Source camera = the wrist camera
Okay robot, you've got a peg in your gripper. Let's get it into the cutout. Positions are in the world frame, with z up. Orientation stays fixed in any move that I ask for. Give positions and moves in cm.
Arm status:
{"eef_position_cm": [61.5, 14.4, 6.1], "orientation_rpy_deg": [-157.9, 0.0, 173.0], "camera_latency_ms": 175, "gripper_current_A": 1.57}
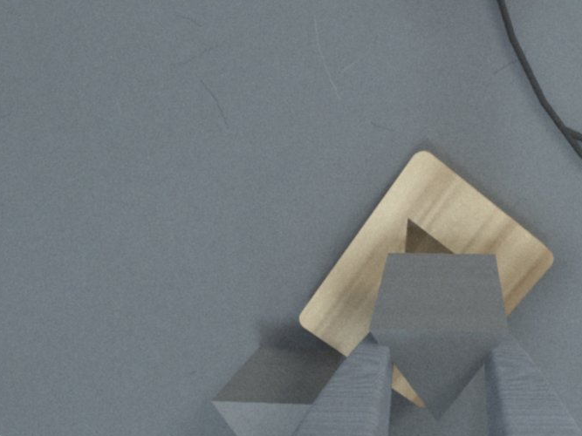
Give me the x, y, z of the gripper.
[61.5, 14.4, 6.1]
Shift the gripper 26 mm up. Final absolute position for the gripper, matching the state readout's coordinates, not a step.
[61.5, 14.4, 8.7]
